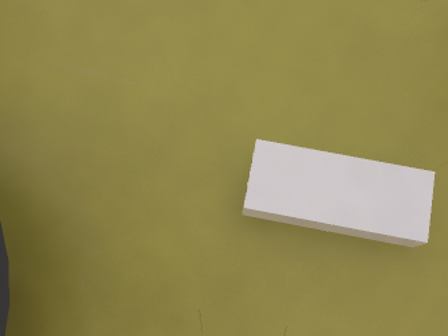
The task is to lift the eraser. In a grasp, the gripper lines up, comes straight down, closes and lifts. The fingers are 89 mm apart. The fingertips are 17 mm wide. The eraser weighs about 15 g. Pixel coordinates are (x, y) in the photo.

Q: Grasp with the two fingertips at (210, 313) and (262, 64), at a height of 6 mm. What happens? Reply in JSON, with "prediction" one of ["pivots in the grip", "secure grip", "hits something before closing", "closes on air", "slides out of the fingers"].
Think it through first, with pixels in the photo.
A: Way in: clear.
The fingers overlap it by 7 mm from their tips.
Width at the pads: 23 mm
Once gripped, the pads press on it head-on.
Weight: about 15 g
Center of mass: (335, 193), 28 mm horizontally from the middle of where it's gripped
The pads can hold that.
Answer: {"prediction": "secure grip"}
